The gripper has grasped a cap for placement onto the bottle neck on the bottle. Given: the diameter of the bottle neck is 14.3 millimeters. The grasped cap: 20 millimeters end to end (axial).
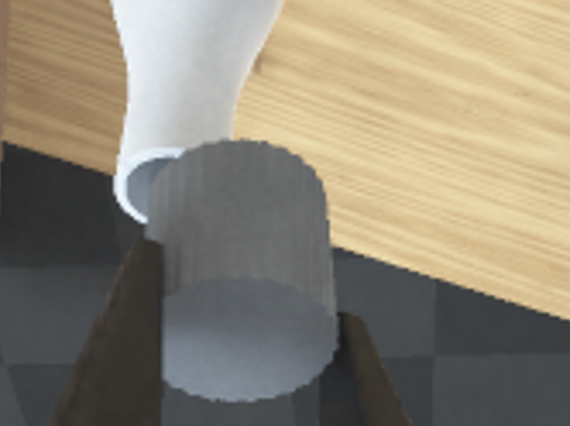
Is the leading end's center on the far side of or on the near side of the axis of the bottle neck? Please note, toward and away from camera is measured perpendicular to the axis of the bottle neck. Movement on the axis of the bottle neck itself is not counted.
Near side
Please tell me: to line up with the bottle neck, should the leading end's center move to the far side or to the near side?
Far side
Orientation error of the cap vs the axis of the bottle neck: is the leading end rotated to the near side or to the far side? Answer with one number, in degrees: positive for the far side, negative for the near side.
0
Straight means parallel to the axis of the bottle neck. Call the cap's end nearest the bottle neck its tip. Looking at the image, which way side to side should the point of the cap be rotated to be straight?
Right
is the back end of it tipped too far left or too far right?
right
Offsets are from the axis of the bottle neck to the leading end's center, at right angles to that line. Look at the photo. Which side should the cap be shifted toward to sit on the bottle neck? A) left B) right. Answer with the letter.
A
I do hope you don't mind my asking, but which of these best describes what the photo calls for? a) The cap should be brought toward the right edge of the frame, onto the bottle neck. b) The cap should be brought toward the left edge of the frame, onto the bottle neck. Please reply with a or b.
b
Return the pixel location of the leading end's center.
(237, 204)
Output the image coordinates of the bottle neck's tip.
(171, 191)
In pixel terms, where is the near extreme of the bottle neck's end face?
(174, 149)
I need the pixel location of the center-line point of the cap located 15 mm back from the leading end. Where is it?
(238, 303)
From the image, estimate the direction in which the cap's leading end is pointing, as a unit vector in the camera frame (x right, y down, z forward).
[-0.01, -0.67, 0.74]
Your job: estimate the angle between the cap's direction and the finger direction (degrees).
5
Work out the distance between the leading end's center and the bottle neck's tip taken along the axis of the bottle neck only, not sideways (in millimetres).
7.4
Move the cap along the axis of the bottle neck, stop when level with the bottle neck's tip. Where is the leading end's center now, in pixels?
(240, 161)
